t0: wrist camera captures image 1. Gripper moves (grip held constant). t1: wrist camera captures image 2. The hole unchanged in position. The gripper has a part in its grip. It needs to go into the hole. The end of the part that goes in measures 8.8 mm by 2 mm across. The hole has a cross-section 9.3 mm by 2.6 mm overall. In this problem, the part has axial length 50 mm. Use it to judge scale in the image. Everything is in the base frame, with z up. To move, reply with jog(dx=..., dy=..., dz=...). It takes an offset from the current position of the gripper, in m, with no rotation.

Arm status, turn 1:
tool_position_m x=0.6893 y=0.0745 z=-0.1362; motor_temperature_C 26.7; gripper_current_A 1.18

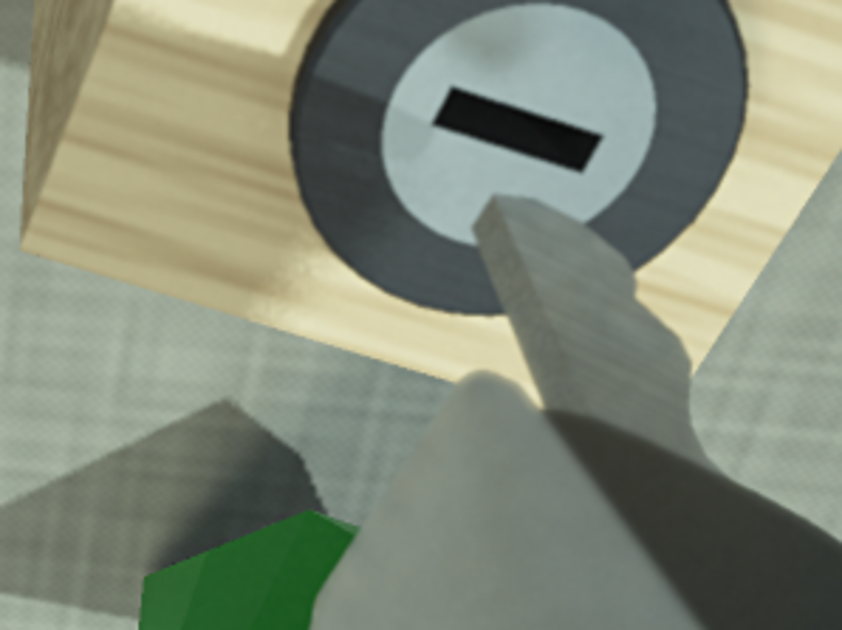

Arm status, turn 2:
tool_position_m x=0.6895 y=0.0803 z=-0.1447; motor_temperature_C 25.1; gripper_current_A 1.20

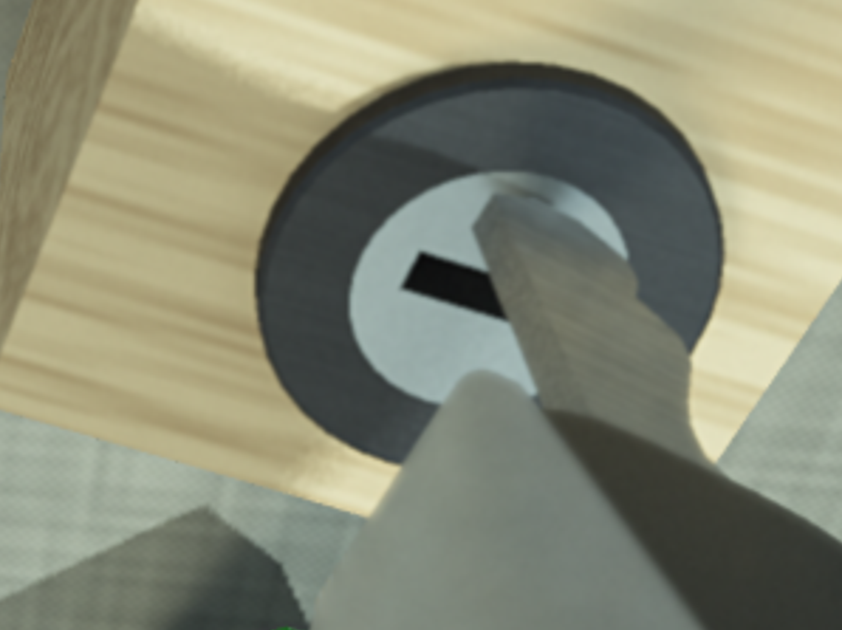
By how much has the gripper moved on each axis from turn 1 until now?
x=0.0002 y=0.0058 z=-0.0085
